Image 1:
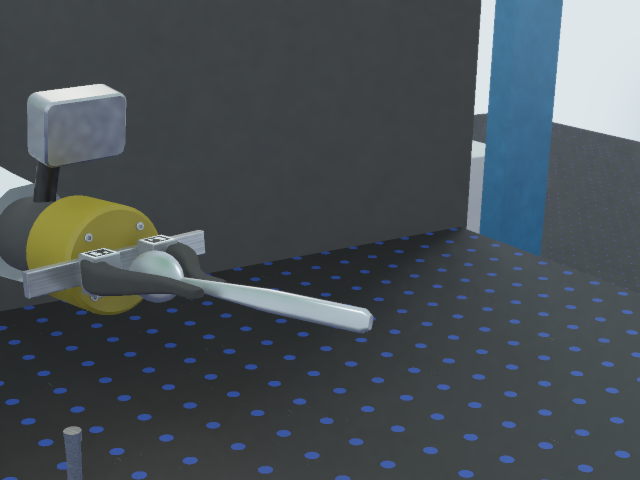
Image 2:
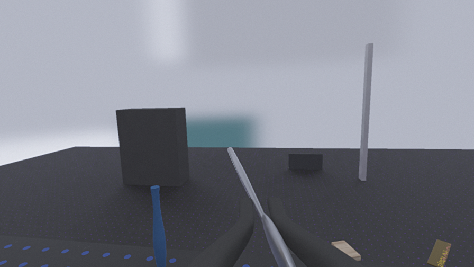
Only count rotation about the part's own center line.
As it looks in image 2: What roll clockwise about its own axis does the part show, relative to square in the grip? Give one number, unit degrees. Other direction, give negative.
-19

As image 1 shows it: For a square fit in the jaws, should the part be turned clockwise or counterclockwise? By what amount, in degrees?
Counterclockwise, 19°

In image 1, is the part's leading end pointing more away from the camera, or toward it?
Toward
